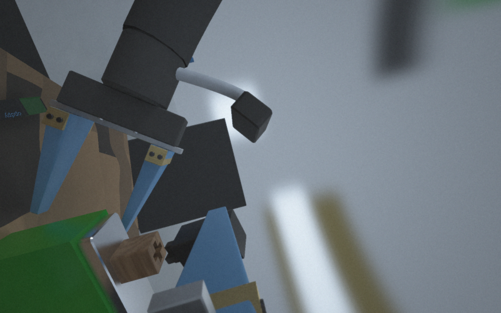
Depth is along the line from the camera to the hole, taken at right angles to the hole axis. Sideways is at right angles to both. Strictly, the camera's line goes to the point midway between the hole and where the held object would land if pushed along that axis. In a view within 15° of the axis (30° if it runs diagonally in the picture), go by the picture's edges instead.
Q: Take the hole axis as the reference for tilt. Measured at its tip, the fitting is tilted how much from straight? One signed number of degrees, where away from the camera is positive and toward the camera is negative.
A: +15°
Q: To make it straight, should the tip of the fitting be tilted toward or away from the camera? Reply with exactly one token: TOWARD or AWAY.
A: TOWARD
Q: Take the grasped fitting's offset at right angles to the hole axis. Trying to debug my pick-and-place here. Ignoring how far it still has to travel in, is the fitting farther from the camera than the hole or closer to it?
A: Closer
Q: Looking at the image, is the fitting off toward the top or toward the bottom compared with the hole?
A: It's off toward the bottom of the image.
